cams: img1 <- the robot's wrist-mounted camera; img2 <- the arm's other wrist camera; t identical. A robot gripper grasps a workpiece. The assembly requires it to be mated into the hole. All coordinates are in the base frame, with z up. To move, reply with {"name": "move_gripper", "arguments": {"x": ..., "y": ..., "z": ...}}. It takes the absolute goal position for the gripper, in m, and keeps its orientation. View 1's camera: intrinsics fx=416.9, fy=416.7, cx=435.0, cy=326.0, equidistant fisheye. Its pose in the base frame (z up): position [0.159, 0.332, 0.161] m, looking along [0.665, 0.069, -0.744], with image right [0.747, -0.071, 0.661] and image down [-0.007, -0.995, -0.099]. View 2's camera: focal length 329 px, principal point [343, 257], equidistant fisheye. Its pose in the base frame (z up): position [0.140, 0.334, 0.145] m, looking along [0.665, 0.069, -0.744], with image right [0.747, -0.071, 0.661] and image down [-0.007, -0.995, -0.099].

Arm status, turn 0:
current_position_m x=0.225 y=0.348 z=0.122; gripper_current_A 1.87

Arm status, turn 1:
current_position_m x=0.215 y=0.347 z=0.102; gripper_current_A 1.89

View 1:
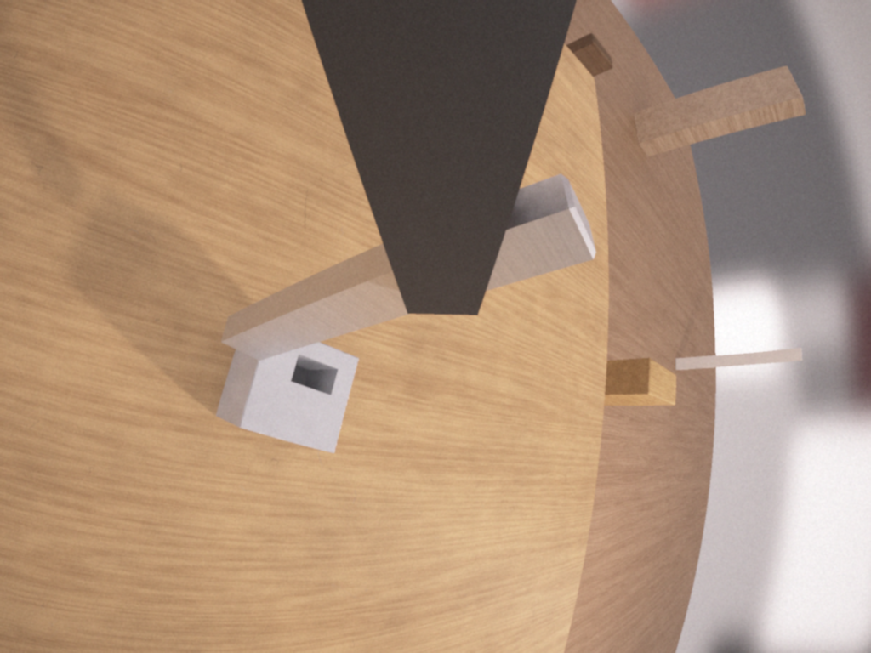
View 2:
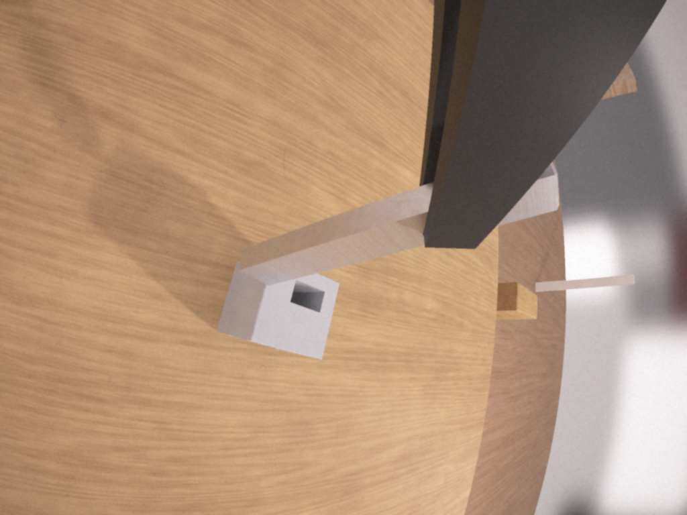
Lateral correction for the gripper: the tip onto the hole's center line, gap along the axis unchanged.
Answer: {"name": "move_gripper", "arguments": {"x": 0.240, "y": 0.335, "z": 0.102}}
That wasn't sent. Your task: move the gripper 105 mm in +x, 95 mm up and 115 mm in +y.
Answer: {"name": "move_gripper", "arguments": {"x": 0.320, "y": 0.462, "z": 0.197}}
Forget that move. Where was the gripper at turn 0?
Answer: x=0.225 y=0.348 z=0.122
